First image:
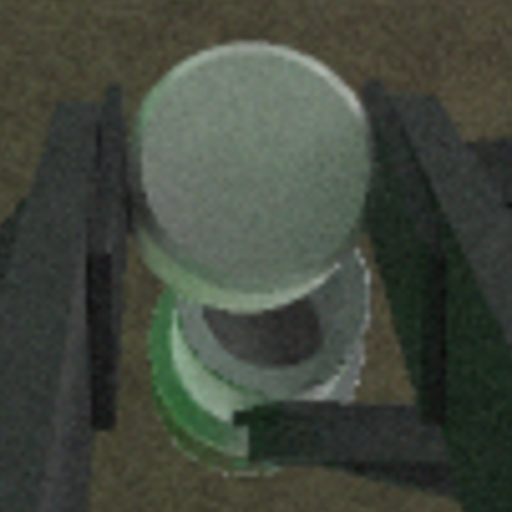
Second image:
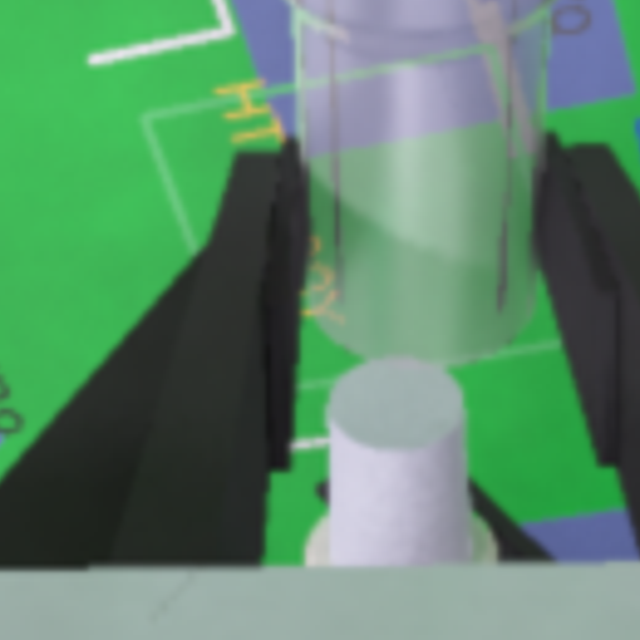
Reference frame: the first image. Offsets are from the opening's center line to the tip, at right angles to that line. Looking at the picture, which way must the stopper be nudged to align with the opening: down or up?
Down

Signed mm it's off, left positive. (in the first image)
5.8 mm

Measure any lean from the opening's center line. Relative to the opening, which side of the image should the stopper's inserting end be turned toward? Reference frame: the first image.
Right

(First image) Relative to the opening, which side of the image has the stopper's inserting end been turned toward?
Left
